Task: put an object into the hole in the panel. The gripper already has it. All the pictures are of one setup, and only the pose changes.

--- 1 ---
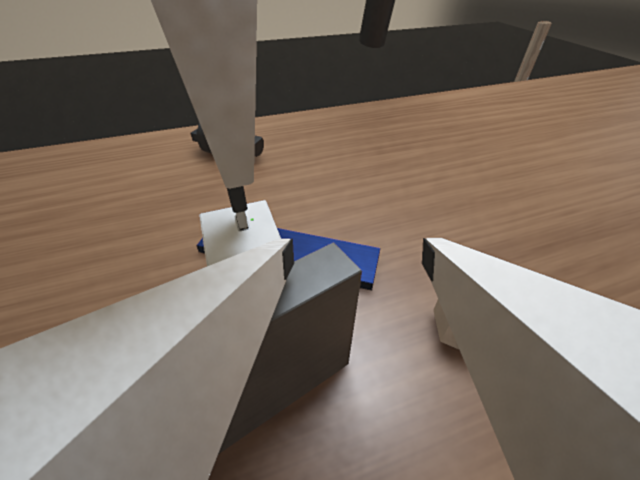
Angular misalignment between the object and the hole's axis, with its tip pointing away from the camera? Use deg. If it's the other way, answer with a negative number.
0
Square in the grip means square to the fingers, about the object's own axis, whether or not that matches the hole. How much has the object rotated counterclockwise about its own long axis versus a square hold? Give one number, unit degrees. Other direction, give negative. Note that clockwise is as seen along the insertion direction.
0
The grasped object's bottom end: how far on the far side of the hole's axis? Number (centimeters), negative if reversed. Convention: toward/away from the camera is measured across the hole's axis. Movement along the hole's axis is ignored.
0.00
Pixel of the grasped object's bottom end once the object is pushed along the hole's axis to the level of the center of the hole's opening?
[242, 222]
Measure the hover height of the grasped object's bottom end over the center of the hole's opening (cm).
0.09 cm

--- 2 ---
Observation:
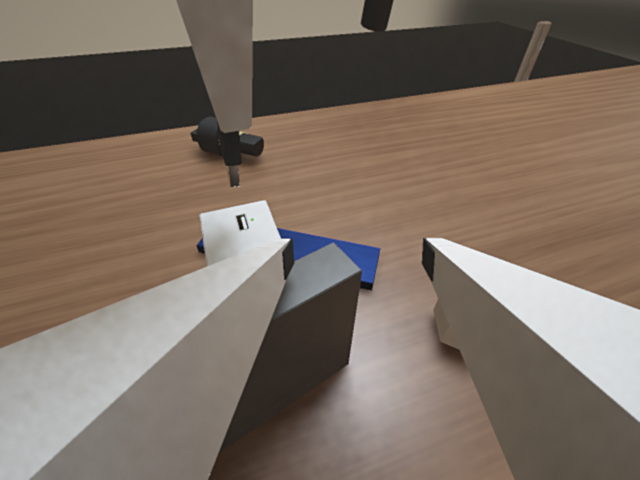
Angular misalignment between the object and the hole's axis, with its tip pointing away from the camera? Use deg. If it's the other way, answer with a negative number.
-2
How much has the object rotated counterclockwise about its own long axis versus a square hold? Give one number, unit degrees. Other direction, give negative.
0
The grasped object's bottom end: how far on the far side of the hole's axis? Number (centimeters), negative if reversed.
+0.31
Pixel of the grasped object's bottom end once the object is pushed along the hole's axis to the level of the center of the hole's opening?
[241, 218]
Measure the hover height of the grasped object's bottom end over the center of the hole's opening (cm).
2.34 cm

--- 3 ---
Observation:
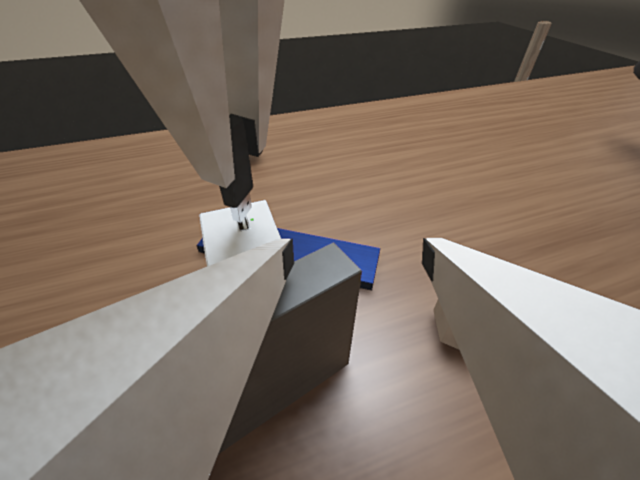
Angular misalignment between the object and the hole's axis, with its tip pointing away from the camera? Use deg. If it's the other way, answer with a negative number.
+6
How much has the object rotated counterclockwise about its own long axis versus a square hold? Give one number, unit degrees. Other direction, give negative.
+2
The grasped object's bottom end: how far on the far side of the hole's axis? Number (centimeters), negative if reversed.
-0.09
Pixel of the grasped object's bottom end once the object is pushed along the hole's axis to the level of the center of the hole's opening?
[244, 222]
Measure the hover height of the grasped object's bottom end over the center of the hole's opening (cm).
0.61 cm

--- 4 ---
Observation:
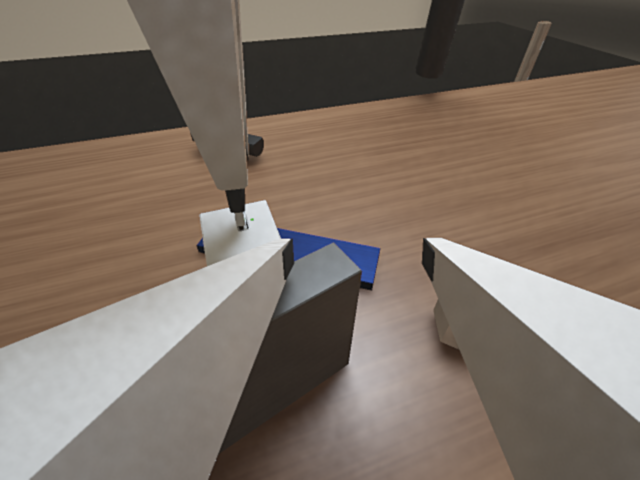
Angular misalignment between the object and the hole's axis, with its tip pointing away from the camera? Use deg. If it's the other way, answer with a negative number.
+7
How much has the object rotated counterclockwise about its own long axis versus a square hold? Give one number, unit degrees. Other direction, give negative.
0
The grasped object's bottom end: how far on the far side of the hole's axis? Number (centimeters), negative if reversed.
0.00
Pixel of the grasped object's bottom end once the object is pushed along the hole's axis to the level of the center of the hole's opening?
[242, 222]
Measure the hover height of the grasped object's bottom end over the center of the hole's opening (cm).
0.30 cm
